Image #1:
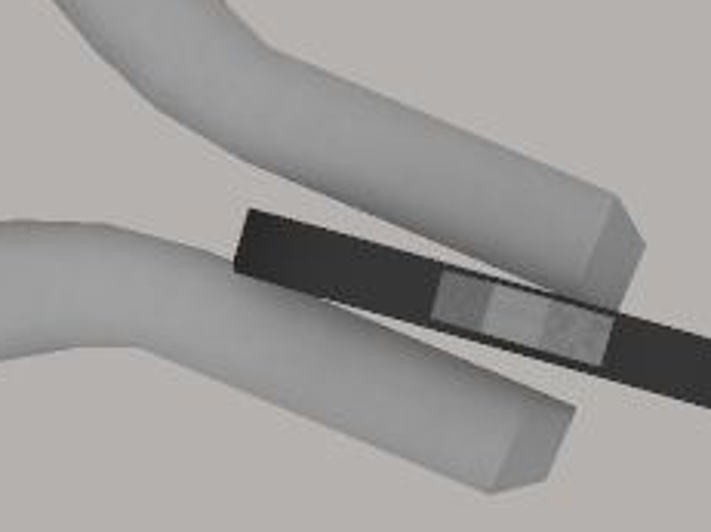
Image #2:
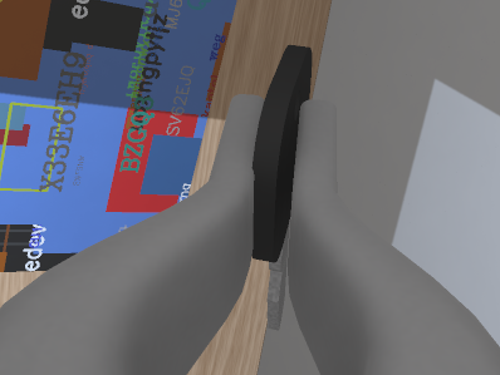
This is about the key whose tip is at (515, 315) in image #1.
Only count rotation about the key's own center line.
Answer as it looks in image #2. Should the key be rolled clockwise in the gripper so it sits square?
no
